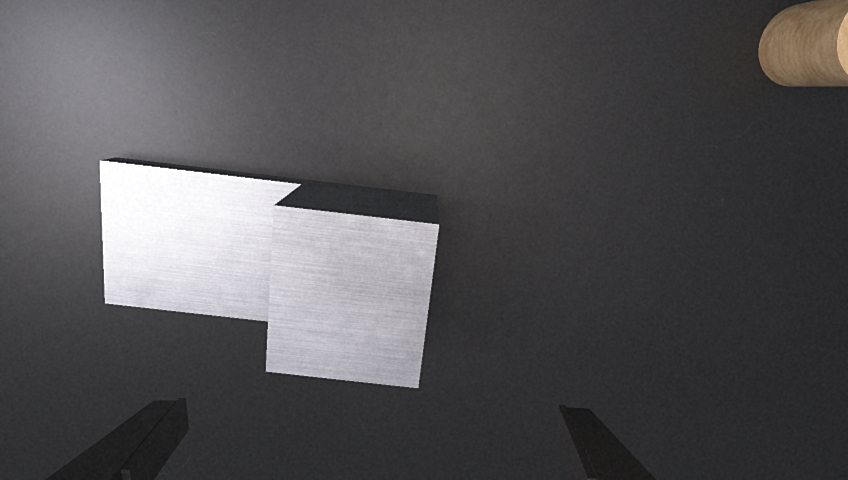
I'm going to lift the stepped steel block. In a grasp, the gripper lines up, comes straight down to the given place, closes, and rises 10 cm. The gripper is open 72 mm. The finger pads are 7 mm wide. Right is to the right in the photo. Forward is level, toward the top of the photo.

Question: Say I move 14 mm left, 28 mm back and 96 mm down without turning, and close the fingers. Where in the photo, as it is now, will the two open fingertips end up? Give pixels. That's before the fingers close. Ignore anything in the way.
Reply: (264, 334) and (456, 338)

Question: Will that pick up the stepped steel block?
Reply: No.
